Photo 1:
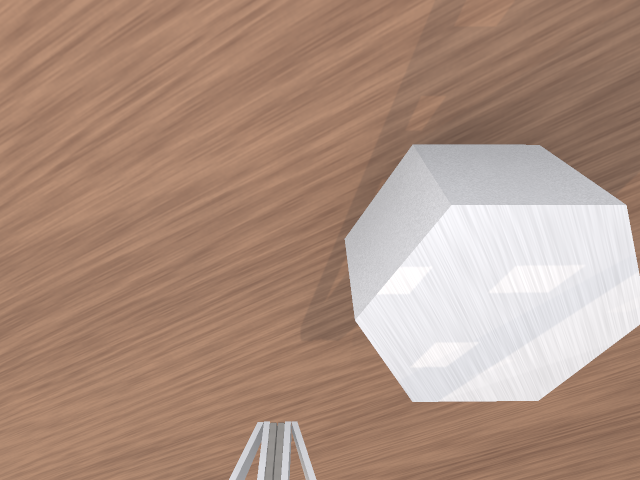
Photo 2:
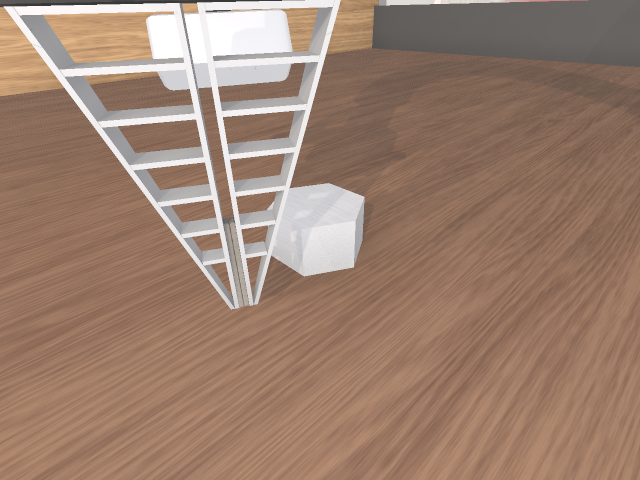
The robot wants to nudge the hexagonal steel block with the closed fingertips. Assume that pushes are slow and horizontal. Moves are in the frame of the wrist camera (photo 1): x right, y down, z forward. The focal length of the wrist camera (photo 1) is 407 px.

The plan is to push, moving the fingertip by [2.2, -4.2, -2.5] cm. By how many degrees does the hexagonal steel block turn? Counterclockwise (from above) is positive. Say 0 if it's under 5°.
-24

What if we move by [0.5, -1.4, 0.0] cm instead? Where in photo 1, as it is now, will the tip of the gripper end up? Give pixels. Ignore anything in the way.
[297, 371]
